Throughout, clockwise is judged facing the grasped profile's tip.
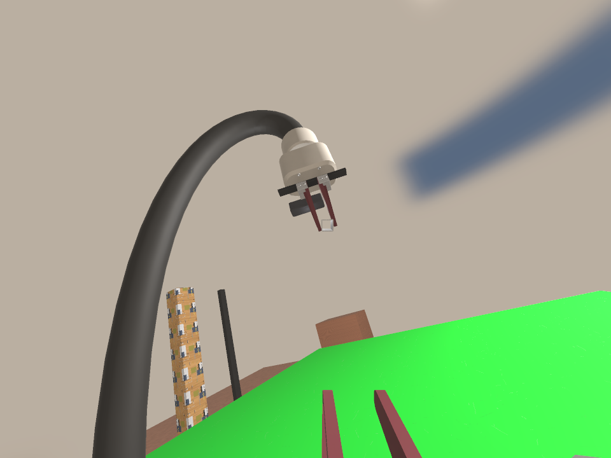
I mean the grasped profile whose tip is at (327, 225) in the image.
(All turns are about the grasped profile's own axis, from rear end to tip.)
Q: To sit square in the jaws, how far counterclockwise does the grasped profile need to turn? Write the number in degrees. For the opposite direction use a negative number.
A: +17.0

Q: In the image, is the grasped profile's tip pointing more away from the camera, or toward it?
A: Toward
